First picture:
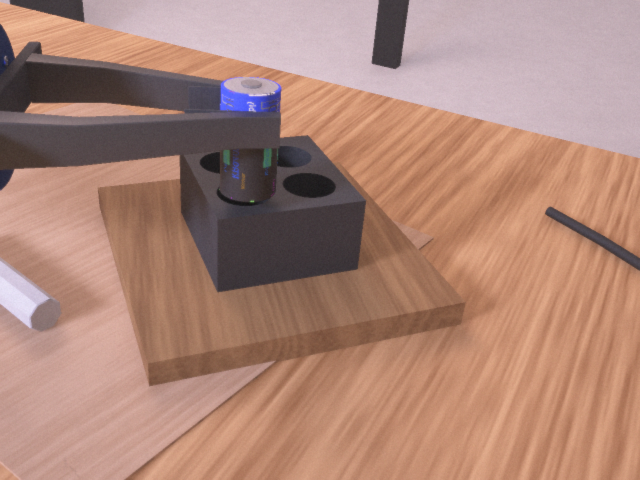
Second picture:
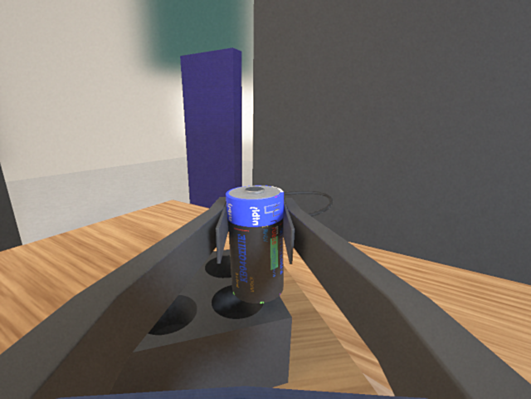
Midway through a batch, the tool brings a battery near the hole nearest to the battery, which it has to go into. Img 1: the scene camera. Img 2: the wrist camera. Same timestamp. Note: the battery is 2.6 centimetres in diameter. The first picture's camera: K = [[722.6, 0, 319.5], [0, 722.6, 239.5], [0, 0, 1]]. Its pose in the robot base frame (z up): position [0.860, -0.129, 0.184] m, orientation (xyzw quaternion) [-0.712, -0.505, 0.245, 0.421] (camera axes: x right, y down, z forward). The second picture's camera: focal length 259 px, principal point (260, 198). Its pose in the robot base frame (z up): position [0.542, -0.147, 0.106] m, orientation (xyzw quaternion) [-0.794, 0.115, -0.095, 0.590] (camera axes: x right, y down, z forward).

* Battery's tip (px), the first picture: (247, 190)
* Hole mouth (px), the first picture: (244, 192)
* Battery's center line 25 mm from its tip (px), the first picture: (249, 139)
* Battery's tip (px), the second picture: (257, 287)
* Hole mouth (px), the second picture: (237, 300)
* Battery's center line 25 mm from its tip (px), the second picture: (256, 242)
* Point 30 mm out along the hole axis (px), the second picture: (237, 246)
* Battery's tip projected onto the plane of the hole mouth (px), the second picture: (257, 298)
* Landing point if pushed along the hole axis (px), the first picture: (247, 202)

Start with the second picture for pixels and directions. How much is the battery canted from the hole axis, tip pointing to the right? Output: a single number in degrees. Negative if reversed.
3

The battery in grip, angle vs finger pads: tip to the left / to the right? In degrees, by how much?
Right, 3°

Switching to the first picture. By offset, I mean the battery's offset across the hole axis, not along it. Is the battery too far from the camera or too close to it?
Too close to the camera, by 10 mm.

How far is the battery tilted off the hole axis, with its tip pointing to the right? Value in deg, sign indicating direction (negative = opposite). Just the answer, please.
0
